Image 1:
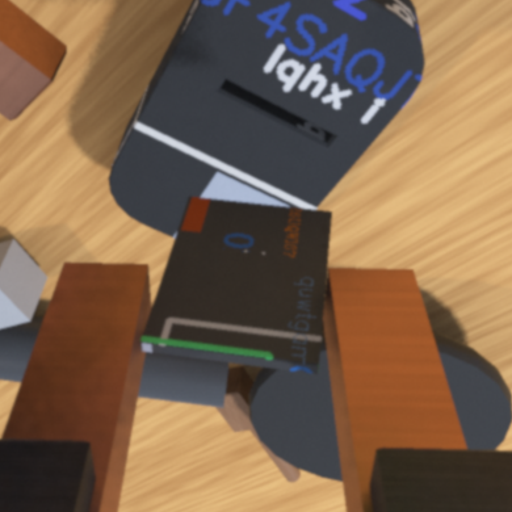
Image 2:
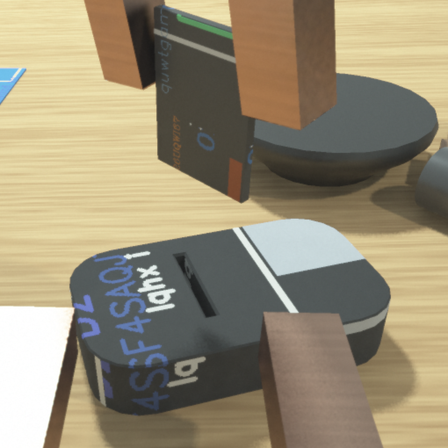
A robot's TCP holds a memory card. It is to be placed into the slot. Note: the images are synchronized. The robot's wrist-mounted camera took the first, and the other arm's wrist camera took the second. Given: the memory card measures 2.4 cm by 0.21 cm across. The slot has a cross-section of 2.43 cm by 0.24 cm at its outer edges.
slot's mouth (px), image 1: [277, 113]
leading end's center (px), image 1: [259, 207]
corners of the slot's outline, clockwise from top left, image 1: [225, 80], [333, 136], [327, 144], [219, 89]
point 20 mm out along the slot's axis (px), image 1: [271, 178]
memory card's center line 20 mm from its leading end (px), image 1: [241, 293]
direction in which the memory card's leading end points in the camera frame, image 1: [0.16, -0.64, 0.75]
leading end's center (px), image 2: [200, 179]
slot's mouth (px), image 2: [194, 282]
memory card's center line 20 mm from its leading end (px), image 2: [203, 86]
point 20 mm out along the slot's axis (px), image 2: [194, 208]
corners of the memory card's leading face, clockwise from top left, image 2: [157, 159], [164, 156], [248, 200], [241, 204]
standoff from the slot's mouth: 27.3 mm
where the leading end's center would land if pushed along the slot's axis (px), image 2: [200, 284]
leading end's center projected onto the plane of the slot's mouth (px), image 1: [270, 115]
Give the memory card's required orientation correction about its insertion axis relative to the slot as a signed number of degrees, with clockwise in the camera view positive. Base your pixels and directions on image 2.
28°
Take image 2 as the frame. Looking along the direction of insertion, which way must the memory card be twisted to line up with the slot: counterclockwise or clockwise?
clockwise
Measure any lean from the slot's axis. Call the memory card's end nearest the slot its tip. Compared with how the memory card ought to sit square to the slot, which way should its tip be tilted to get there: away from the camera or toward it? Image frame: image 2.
Toward it
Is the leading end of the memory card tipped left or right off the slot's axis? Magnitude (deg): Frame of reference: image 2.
1° left
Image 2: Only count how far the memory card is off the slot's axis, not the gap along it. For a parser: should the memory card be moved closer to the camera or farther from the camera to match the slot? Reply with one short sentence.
It should be moved farther from the camera.
